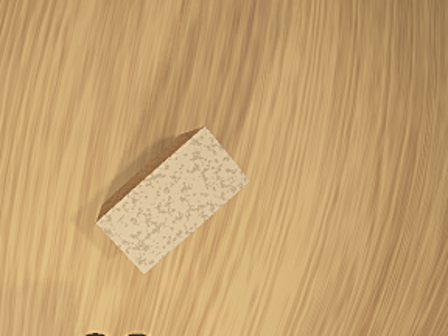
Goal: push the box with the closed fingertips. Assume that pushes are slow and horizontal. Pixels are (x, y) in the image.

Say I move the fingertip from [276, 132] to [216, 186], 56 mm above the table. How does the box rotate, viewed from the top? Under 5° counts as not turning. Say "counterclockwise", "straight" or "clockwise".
clockwise
